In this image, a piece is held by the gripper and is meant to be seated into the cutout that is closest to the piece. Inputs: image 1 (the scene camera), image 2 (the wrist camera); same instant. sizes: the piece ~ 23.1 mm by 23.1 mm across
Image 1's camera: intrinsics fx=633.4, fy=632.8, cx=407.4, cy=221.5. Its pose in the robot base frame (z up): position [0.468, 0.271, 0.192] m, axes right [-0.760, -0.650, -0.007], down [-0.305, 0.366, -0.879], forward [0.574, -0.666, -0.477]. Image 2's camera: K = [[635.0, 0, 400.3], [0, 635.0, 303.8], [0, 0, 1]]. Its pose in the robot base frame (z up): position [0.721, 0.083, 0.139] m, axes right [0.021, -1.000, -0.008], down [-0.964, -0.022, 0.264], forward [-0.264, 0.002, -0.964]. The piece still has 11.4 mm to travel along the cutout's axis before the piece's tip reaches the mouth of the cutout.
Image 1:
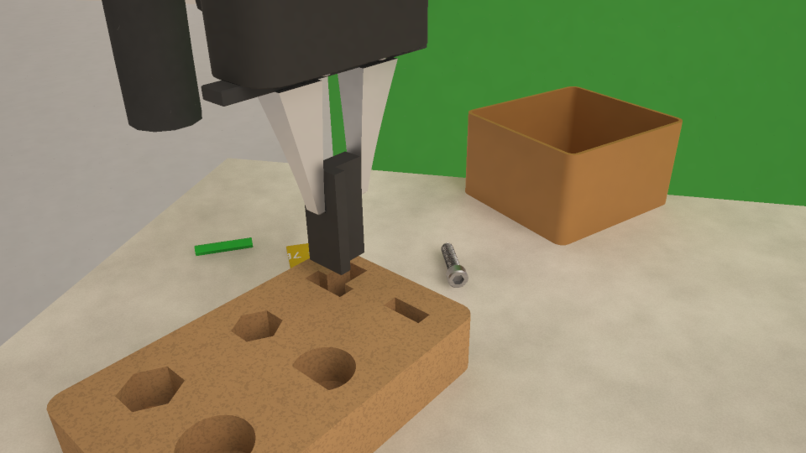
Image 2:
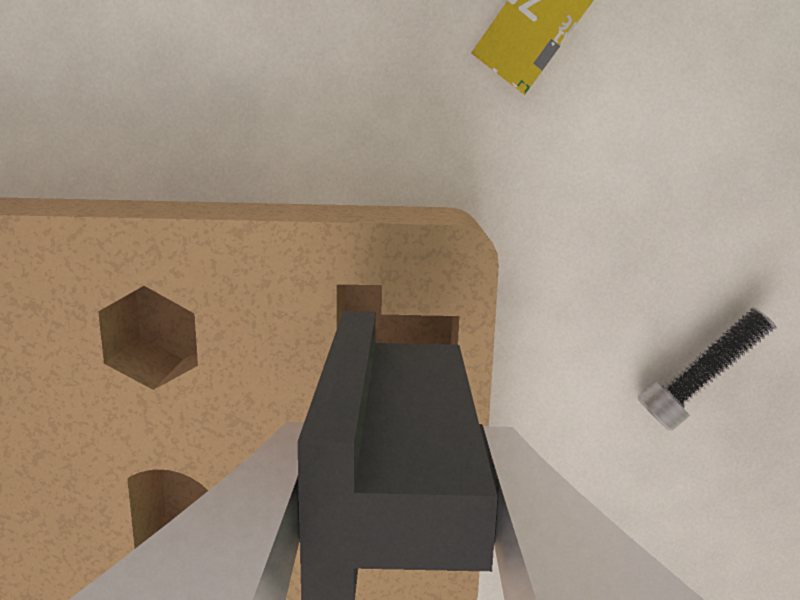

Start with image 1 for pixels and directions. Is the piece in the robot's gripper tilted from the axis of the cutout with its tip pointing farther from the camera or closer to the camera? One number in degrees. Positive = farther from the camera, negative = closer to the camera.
0
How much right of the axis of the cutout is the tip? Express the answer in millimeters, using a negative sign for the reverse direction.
1.3
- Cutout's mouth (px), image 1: [340, 276]
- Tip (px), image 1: [341, 258]
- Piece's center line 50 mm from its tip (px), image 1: [335, 168]
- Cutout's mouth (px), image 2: [397, 344]
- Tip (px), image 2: [400, 367]
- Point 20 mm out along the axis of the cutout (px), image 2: [396, 379]
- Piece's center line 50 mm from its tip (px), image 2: [397, 512]
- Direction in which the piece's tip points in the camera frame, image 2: [0.01, -0.26, 0.96]
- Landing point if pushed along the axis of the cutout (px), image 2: [401, 348]
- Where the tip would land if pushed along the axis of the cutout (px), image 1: [343, 276]
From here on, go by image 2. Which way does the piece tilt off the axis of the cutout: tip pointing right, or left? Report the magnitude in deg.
0 deg
